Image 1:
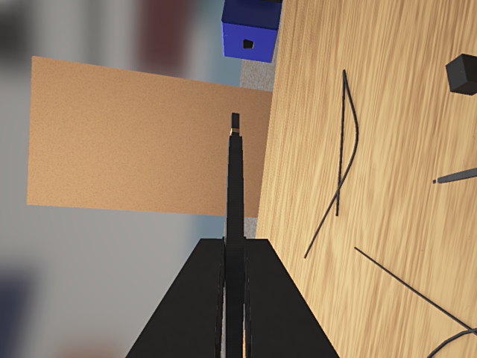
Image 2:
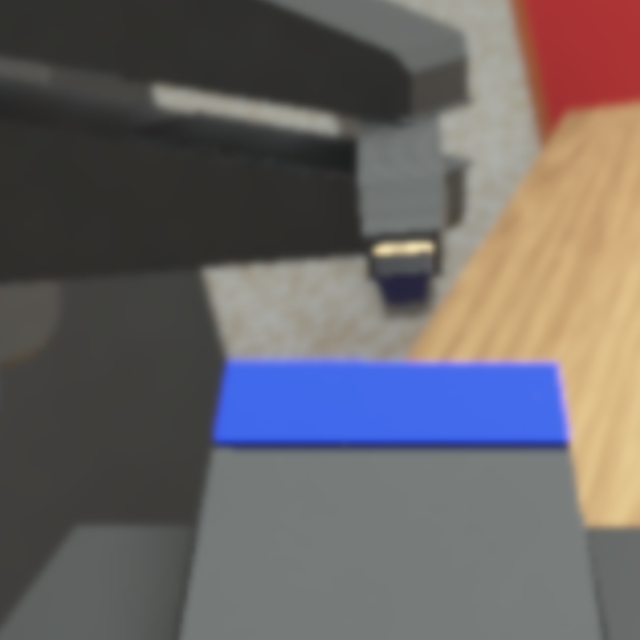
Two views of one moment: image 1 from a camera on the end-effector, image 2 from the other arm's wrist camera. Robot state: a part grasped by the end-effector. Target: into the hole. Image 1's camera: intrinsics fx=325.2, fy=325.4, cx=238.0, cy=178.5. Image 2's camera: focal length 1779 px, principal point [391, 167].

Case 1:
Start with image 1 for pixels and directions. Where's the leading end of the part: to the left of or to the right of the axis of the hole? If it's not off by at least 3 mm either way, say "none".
none
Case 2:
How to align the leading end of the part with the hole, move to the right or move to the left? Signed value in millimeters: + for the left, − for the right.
-0.5
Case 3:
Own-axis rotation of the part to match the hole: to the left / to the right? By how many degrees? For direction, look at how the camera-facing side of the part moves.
5° left
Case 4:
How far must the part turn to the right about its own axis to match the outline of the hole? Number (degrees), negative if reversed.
-5
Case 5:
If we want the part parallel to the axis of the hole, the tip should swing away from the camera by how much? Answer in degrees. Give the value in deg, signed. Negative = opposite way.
-1
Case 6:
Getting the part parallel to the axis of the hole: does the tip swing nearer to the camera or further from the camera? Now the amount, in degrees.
1° nearer
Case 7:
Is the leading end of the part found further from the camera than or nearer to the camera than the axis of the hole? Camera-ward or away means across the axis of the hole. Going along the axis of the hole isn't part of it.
Further
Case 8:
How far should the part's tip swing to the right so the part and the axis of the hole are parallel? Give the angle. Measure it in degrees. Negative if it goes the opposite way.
+8
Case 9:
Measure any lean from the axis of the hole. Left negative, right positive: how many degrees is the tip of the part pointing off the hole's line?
-8°
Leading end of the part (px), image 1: [235, 115]
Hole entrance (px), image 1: [248, 44]
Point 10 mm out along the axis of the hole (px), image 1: [243, 75]
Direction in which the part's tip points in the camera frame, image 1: [0.01, -0.98, 0.18]
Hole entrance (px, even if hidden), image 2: [393, 483]
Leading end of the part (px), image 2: [404, 289]
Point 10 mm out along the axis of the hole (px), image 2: [393, 389]
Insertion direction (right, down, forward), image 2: [-0.01, 0.40, -0.92]
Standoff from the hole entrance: 22.1 mm
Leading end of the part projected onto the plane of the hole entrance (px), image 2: [404, 475]
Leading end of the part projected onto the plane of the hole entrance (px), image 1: [246, 45]
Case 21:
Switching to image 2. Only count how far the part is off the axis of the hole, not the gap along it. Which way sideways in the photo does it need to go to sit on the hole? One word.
left
